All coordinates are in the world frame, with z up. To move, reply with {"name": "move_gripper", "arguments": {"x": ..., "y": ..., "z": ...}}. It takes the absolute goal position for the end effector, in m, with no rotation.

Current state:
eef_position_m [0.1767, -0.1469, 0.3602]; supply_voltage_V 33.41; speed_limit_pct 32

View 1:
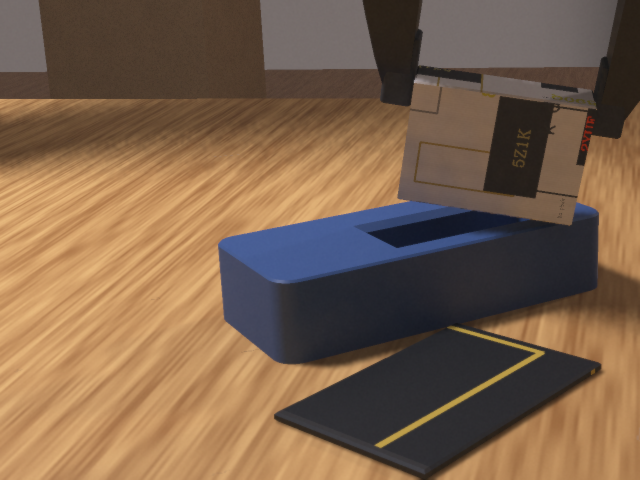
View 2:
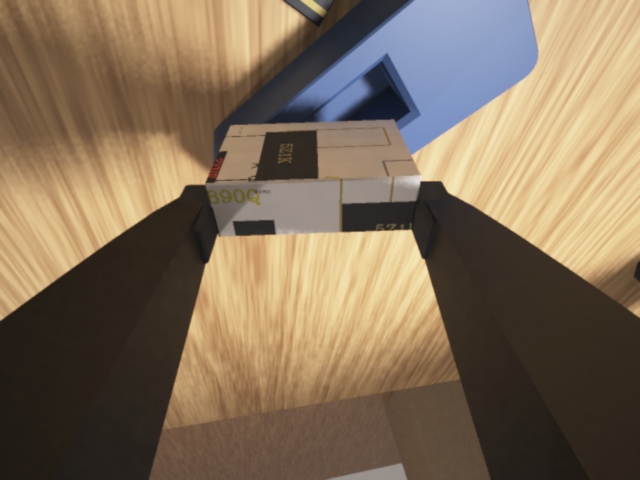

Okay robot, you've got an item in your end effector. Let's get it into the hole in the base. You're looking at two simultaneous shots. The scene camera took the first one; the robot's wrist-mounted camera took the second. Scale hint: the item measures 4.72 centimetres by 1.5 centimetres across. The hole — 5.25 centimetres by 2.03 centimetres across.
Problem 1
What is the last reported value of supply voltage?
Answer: 33.41 V
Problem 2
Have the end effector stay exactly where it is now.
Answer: {"name": "move_gripper", "arguments": {"x": 0.1767, "y": -0.1469, "z": 0.3602}}
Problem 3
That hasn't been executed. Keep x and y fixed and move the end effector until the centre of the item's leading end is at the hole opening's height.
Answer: {"name": "move_gripper", "arguments": {"x": 0.1767, "y": -0.1469, "z": 0.3545}}
